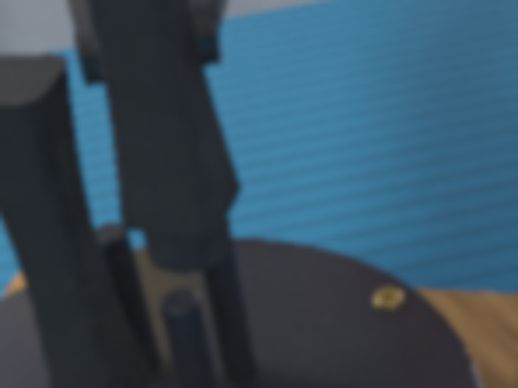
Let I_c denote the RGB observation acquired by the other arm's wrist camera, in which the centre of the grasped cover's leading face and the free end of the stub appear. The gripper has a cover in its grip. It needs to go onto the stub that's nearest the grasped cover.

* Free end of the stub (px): [178, 298]
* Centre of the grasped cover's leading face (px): [190, 248]
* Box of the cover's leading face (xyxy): [147, 222, 233, 275]
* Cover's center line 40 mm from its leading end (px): [145, 36]
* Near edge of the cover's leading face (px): [196, 273]
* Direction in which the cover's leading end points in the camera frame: [0.15, 0.68, 0.71]
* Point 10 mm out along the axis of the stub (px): [168, 254]
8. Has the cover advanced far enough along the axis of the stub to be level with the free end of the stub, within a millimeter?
No
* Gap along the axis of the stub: 11.8 mm
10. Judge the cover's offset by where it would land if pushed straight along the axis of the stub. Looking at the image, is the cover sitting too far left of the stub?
No
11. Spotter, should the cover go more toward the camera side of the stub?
No
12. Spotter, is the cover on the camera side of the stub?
Yes
